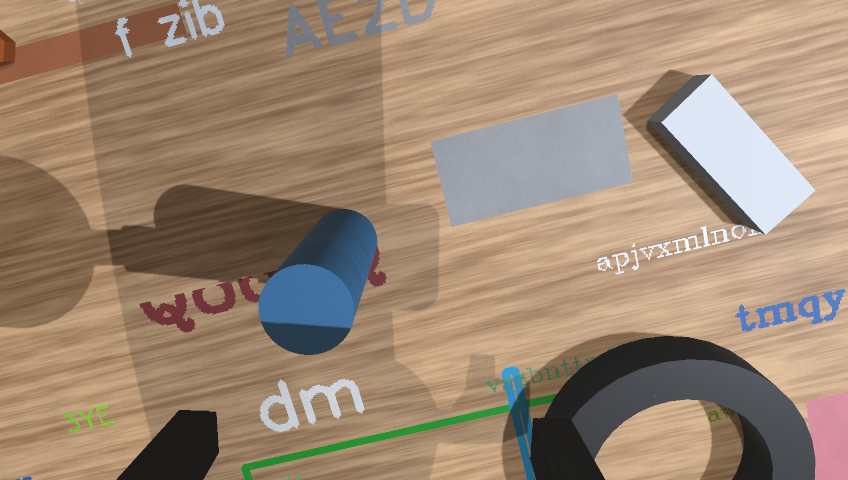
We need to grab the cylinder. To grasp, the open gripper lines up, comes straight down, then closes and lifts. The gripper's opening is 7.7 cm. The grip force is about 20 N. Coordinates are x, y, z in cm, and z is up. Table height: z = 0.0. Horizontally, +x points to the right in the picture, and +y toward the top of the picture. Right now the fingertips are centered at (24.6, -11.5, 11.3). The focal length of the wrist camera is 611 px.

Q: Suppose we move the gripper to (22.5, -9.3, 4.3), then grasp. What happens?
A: It's held firmly, and lifts cleanly.

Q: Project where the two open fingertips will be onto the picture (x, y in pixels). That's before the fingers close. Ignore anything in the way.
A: (219, 265) and (439, 270)

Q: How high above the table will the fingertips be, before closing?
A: 4.3 cm
